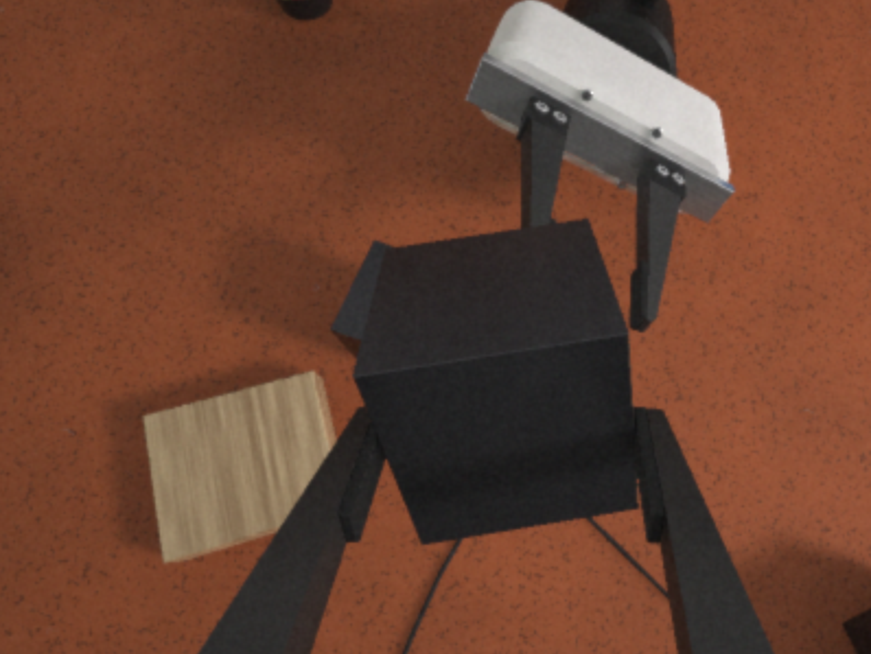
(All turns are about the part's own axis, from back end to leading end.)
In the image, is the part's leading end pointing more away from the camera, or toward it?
away

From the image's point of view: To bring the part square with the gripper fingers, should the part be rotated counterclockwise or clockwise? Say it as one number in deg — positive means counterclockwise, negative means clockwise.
-8

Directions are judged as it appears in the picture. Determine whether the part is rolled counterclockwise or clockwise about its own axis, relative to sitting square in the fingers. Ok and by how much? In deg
counterclockwise, 8 degrees

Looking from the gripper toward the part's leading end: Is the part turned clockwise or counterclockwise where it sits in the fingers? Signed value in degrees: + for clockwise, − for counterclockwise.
-8
